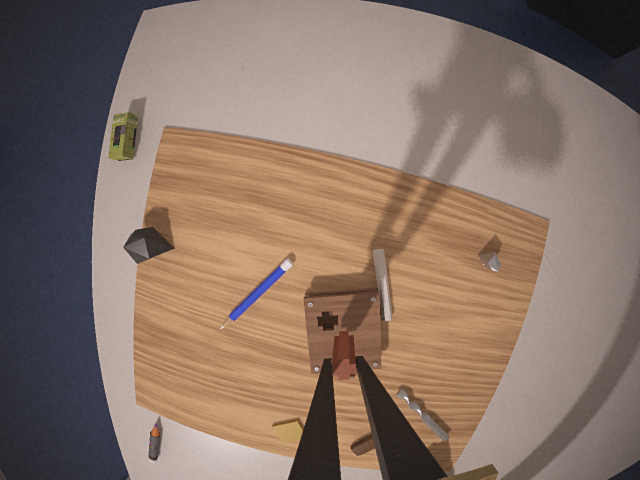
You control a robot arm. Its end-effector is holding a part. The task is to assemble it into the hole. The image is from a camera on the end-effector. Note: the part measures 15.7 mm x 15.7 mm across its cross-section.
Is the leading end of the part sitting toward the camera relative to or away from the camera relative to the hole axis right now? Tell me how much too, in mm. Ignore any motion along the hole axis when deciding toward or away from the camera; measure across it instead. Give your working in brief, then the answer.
Tip at [344, 339], hole at [327, 321]
Gap along the axis ≈ 12.1 mm
Pushed straight in, it lands at [343, 334]
Its miss has a component of 13.9 px away from the camera
Scale that way ≈ 1.08 px/mm
Offset = 13.9 / 1.08 = 12.9 mm
Answer: Away, 12.9 mm
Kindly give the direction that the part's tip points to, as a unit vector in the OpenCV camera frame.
[0.08, -0.04, 1.00]
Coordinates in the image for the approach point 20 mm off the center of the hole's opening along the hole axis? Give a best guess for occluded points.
[327, 329]
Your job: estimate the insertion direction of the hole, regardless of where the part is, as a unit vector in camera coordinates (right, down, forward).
[0.03, -0.08, 1.00]
